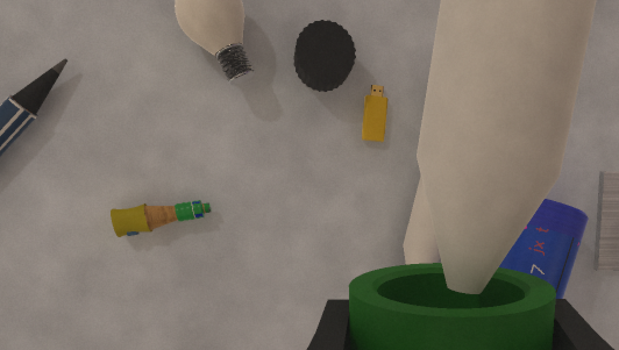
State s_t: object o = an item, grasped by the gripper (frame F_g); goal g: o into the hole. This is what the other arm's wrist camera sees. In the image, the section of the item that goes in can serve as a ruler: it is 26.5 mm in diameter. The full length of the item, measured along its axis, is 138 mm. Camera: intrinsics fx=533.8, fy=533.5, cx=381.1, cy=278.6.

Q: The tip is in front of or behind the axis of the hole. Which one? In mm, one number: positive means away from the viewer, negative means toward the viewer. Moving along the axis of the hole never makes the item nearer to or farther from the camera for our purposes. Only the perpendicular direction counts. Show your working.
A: Tip at (464, 289), hole at (449, 285)
Gap along the axis ≈ 0.7 mm
Pushed straight in, it lands at (463, 293)
Its miss has a component of 7.6 px toward the viewer
Scale that way ≈ 1.31 px/mm
Offset = 7.6 / 1.31 = 5.8 mm
Answer: -5.8

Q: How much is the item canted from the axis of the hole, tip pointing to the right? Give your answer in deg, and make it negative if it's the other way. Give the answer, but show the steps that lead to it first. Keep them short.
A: Tip at (464, 289)
50 mm back along its center line: (513, 17)
If it were straight, that would be at (473, 10)
The difference has a component of 41.2 px to the right
At about 5.83 px/mm, that's 41.2 / 5.83 = 7.1 mm
Its rear end leans asin(7.1 / 50) = 8° that way, so its tip points to the left
Answer: -8

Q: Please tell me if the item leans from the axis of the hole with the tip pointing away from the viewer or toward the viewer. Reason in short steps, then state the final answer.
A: If it were straight, the item would be seen about 75° from end-on
It's seen about 79° from end-on
Its rear end leans 79 - 75 = 4° away from the viewer, so its tip points toward the viewer
Answer: toward

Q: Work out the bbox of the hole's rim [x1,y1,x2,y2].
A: [377, 268, 524, 306]

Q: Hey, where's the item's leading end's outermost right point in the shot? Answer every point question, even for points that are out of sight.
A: (480, 292)

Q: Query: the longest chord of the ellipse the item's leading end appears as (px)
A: 34 px

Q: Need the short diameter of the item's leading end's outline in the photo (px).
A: 6 px

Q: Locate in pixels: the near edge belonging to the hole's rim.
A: (448, 306)

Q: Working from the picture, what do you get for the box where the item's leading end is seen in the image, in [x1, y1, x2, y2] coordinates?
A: [447, 285, 480, 294]

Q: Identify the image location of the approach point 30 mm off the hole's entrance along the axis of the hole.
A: (454, 135)
